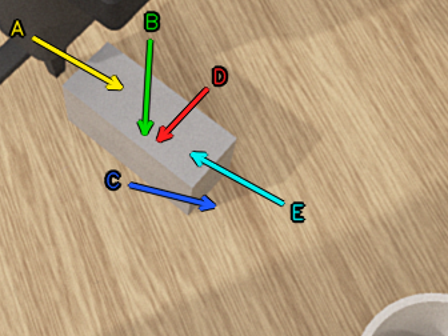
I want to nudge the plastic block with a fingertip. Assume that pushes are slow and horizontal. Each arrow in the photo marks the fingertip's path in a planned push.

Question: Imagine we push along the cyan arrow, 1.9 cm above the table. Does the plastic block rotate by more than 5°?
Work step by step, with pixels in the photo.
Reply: The push goes from (282, 203) to (193, 154).
In the photo, it goes mostly left.
The center of mass is at (147, 128).
The push's line passes through the center of mass.
Pushing left, through the center of mass, slides it with almost no turn.
Answer: No.
